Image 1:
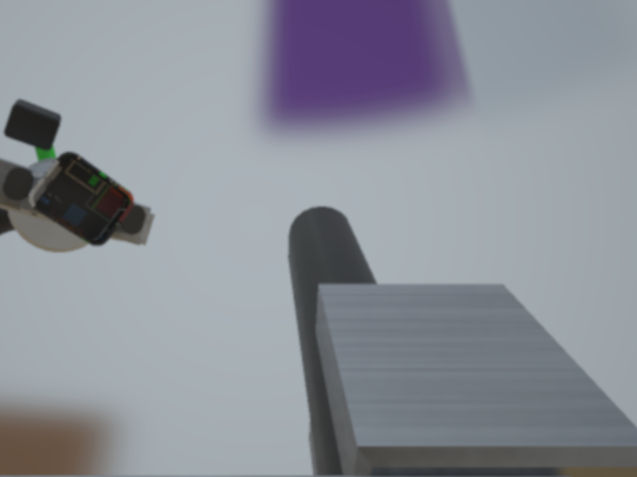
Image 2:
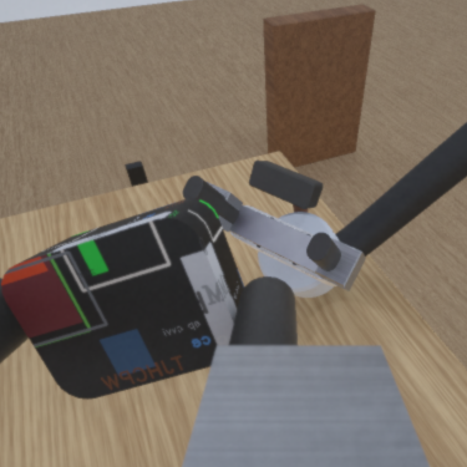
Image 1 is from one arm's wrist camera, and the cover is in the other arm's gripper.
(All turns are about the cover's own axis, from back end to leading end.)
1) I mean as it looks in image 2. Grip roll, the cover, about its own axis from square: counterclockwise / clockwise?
counterclockwise
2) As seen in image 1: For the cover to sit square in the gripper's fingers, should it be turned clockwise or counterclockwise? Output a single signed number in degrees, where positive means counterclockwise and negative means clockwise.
17
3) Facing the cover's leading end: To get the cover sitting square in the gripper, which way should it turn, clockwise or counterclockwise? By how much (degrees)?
counterclockwise, 17 degrees
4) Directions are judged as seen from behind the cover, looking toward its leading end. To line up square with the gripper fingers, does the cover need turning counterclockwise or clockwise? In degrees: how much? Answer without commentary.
clockwise, 17 degrees
